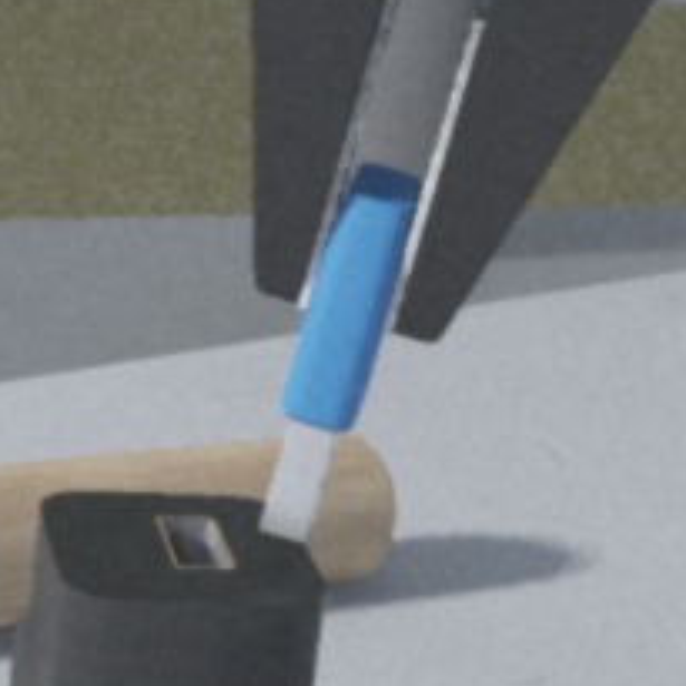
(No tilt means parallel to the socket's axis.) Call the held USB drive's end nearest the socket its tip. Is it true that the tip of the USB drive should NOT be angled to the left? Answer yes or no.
yes

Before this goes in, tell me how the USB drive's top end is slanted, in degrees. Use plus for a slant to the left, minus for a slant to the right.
-8°

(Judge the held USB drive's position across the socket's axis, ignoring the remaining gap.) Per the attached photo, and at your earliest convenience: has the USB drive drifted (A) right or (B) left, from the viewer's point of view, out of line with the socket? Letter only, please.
A

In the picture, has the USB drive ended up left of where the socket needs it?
No

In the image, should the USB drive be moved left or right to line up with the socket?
Left

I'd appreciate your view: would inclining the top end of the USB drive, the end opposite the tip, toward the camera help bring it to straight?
No

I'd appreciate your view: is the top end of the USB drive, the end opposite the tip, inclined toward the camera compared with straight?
Yes

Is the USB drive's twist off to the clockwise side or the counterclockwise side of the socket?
clockwise

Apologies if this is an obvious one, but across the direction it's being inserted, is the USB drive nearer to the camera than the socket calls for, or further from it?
further
